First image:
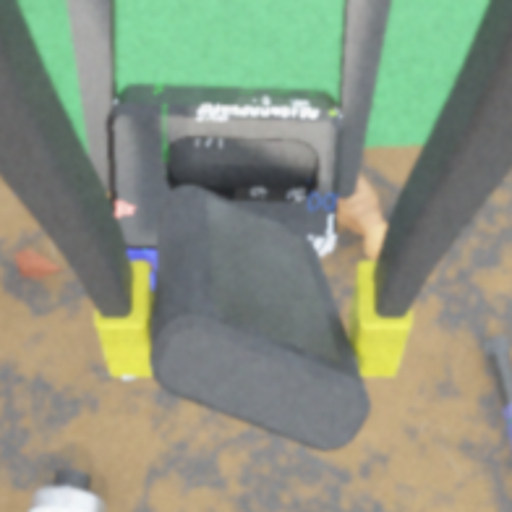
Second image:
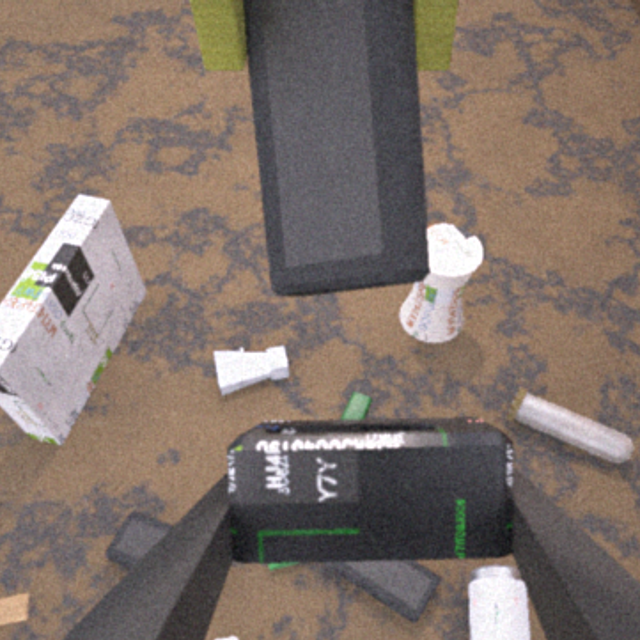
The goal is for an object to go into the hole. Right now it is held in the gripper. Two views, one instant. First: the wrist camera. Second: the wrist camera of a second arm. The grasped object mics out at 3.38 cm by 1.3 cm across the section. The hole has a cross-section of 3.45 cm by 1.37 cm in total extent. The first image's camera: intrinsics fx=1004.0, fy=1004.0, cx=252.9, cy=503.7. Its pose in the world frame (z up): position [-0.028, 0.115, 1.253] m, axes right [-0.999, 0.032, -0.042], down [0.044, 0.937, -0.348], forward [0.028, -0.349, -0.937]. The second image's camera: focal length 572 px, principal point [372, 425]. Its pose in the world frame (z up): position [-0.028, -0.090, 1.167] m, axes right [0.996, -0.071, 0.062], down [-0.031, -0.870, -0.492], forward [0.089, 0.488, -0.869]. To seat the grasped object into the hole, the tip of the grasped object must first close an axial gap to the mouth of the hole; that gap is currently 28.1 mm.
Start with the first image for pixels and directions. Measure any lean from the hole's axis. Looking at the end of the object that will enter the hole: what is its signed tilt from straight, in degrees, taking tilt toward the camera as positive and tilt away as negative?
-2°
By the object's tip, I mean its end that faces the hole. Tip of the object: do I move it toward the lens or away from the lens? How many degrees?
Toward the lens, 2°
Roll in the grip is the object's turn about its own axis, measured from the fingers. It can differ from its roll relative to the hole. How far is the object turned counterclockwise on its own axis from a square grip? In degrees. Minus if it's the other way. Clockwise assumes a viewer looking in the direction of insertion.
-25
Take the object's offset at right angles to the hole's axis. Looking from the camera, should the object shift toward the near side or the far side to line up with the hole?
Near side
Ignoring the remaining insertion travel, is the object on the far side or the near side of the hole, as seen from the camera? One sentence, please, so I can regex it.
It is on the far side.
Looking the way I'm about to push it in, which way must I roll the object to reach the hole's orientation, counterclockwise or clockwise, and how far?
Counterclockwise, 23°.
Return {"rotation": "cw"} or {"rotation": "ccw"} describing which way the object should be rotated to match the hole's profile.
{"rotation": "ccw"}
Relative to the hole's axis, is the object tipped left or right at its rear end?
Right
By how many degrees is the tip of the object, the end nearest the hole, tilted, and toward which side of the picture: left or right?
3° to the left
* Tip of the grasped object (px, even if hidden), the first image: [238, 238]
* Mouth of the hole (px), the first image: [241, 171]
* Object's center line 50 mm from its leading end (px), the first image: [253, 332]
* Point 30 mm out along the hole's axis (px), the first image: [240, 213]
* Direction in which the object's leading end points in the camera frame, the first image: [-0.06, -0.53, 0.84]
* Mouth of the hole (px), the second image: [350, 428]
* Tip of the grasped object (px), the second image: [349, 288]
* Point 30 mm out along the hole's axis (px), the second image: [346, 275]
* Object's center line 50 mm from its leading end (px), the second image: [326, 24]
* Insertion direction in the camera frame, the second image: [0.02, 0.99, 0.11]
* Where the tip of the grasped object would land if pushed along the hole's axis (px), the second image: [352, 424]
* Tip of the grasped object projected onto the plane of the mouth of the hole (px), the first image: [240, 196]
